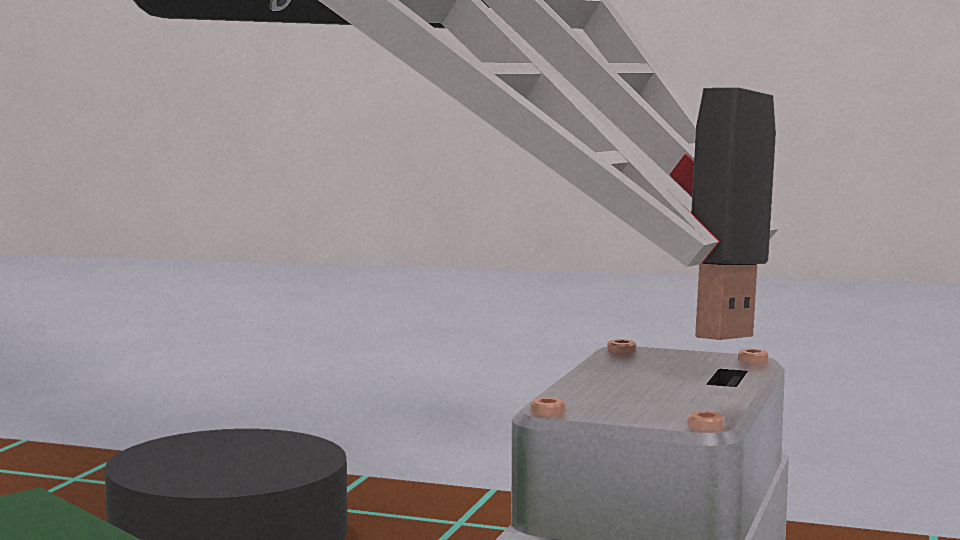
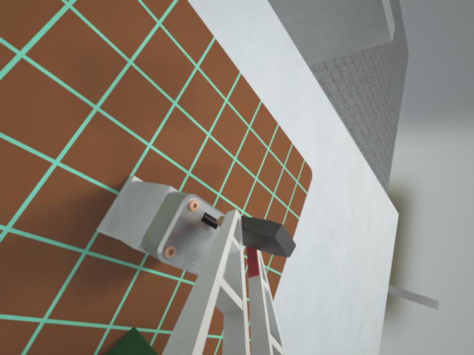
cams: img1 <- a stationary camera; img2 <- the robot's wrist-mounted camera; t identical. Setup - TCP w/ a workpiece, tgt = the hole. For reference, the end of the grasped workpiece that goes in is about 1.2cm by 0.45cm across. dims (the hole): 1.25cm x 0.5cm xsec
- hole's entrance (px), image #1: (727, 377)
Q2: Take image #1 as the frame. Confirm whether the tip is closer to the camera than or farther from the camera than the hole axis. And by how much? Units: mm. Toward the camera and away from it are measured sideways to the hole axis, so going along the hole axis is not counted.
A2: closer, 3 mm
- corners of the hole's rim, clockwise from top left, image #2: (205, 211), (220, 221), (216, 229), (200, 220)
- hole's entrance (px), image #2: (210, 221)
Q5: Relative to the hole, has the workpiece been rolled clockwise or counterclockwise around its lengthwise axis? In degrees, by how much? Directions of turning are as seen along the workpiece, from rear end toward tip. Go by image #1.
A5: clockwise, 18°
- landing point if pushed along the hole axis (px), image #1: (723, 382)
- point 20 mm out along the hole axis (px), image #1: (731, 256)
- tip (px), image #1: (724, 337)
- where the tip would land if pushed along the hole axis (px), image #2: (214, 223)
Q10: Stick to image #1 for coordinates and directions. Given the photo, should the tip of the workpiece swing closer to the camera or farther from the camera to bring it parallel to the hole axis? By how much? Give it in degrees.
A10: farther, 7°
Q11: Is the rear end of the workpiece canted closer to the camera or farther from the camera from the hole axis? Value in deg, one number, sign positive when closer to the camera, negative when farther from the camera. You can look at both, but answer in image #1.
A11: -7
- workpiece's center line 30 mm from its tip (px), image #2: (268, 237)
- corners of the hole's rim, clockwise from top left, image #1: (718, 368), (748, 370), (736, 387), (705, 384)
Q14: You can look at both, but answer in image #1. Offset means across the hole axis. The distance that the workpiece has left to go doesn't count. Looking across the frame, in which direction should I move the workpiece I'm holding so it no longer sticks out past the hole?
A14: To the right.
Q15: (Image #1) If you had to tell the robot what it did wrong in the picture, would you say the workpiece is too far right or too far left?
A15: I'd say it's too far left.
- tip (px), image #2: (224, 226)
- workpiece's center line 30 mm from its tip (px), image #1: (735, 150)
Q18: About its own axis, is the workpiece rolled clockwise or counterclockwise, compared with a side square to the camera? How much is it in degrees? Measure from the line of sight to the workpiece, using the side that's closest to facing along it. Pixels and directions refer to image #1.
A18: clockwise, 27°
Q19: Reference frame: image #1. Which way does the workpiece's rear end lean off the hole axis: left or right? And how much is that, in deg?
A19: right, 2°
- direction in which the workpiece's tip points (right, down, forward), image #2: [-0.65, 0.01, 0.76]
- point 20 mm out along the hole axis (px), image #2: (238, 228)
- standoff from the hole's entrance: 7 mm
